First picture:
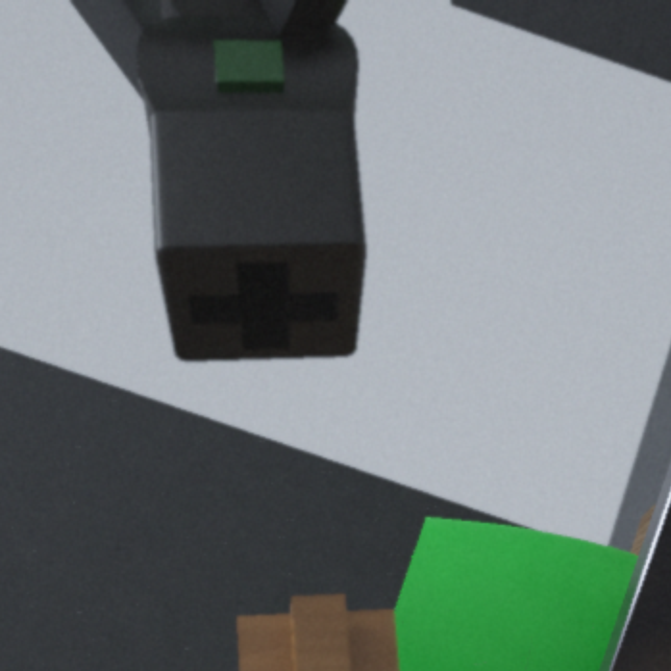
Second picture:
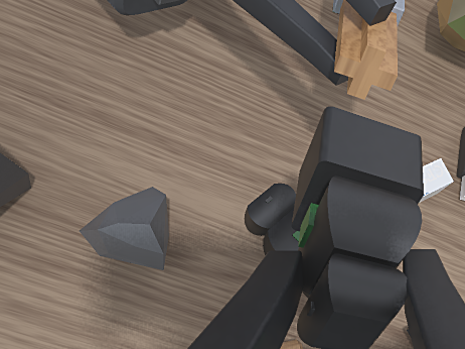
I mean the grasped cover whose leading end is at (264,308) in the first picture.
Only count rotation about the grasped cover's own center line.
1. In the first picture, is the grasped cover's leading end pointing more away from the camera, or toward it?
toward

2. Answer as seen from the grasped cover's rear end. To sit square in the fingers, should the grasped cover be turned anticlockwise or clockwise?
anticlockwise
